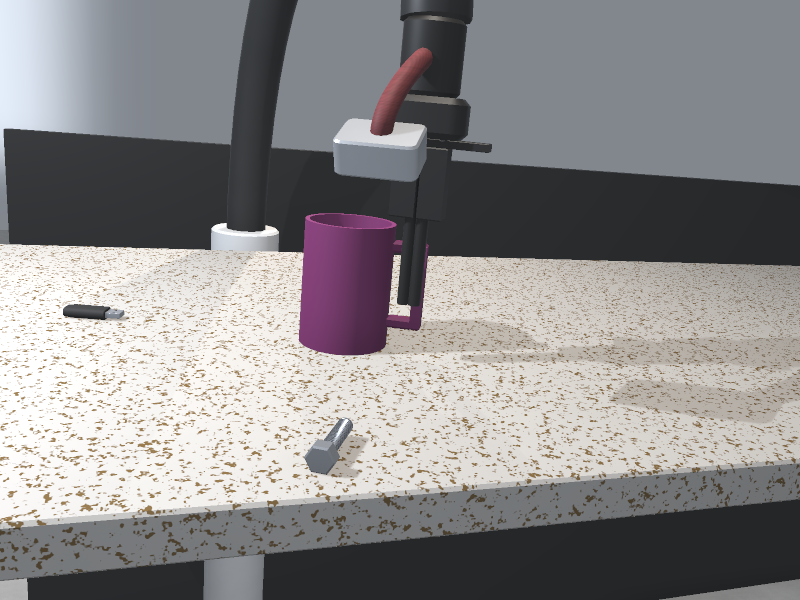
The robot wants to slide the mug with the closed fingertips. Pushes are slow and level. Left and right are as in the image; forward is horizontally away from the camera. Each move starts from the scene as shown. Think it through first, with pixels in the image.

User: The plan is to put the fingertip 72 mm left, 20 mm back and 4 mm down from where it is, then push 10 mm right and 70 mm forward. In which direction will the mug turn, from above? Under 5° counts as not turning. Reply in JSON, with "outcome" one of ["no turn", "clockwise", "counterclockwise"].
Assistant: Center of mass: (353, 290)
Path: (313, 306) to (334, 285)
Looking along the push, its line passes 19 mm left of the center of mass.
Pushing on the left turns it clockwise.
Answer: {"outcome": "clockwise"}

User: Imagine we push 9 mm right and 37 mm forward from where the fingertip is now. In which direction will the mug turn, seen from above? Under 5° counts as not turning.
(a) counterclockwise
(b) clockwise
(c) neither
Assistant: Center of mass: (353, 290)
Path: (408, 303) to (418, 292)
Looking along the push, its line passes 52 mm right of the center of mass.
Pushing on the right turns it counterclockwise.
Answer: a

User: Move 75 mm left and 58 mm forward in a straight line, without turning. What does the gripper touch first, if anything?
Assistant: Path of the gripper's tip: (408, 303) to (320, 278)
Height above the table: 47 mm to 47 mm
After 9 mm, a finger hits the mug at (387, 228).
Answer: The mug

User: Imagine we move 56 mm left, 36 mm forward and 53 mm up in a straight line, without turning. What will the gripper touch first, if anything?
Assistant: Path of the gripper's tip: (408, 303) to (344, 222)
Height above the table: 47 mm to 101 mm
After 15 mm, a finger hits the mug at (386, 228).
Answer: The mug

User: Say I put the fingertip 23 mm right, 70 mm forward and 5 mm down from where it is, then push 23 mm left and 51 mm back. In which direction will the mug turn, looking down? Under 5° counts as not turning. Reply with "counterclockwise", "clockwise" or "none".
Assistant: Center of mass: (353, 290)
Path: (432, 290) to (406, 303)
Looking along the push, its line passes 47 mm left of the center of mass.
Pushing on the left turns it clockwise.
Answer: clockwise
